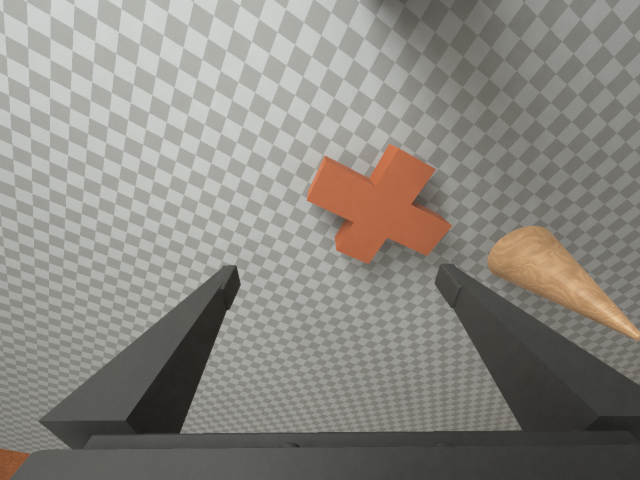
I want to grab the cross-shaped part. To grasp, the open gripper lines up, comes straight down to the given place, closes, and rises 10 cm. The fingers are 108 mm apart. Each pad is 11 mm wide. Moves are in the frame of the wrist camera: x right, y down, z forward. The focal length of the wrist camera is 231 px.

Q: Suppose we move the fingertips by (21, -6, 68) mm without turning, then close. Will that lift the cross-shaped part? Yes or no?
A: No

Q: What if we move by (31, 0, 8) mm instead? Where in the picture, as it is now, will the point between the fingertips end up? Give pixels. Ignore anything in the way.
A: (389, 272)

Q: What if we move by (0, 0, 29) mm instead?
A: (334, 268)

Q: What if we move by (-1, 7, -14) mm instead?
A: (338, 293)

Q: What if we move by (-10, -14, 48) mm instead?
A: (320, 246)
